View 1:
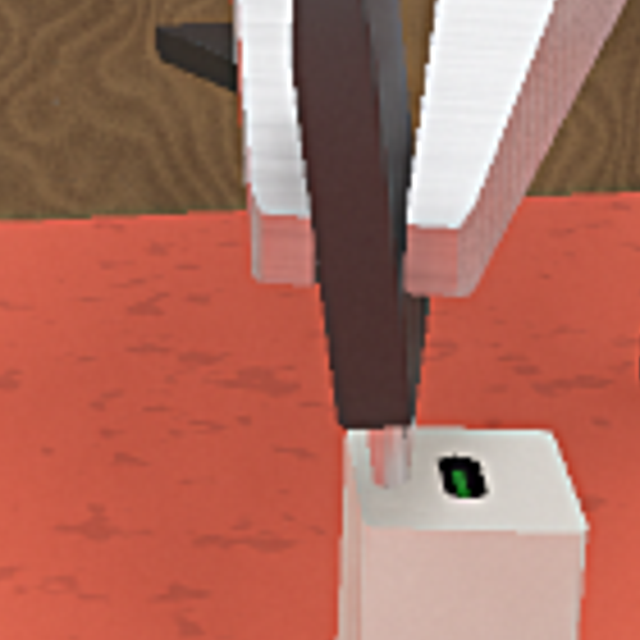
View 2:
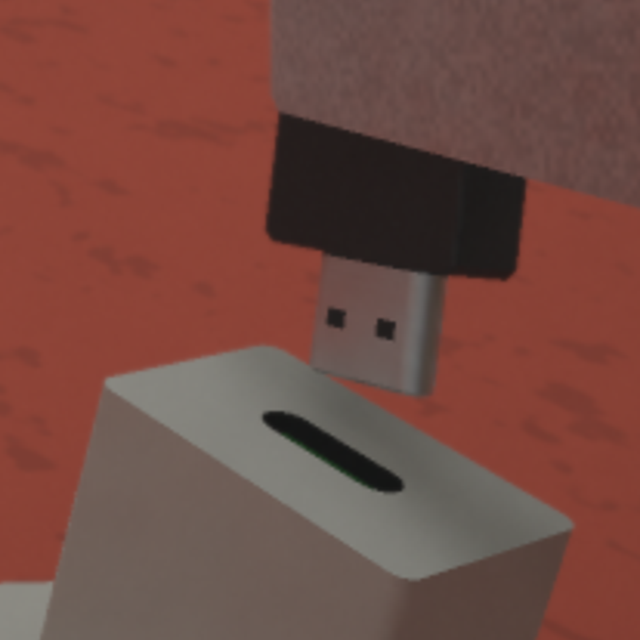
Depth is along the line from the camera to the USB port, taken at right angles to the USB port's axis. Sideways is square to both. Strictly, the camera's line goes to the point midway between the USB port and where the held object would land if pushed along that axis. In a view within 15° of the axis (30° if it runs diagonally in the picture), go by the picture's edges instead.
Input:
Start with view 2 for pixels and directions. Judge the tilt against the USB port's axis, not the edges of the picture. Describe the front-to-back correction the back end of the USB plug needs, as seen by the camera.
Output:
Leaning toward the camera

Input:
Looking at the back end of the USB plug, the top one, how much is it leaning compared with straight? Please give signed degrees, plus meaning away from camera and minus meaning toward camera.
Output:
+16.6°

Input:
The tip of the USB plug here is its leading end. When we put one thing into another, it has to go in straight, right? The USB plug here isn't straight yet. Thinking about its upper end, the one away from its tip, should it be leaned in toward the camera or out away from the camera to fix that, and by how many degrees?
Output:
In toward the camera, 16.6 degrees.

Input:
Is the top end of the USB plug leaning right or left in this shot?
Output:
Left.

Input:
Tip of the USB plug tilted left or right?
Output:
Right

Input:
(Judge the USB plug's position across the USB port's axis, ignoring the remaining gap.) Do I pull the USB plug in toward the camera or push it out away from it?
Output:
Pull it in toward the camera, 5.4 mm.

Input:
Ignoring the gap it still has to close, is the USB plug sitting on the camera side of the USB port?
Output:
No

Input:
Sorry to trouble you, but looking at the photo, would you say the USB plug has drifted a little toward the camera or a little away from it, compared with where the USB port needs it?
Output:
away

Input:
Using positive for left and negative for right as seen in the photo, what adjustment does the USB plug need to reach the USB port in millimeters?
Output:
+0.9 mm

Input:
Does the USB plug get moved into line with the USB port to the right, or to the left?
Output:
left

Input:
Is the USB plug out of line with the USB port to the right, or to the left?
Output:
right
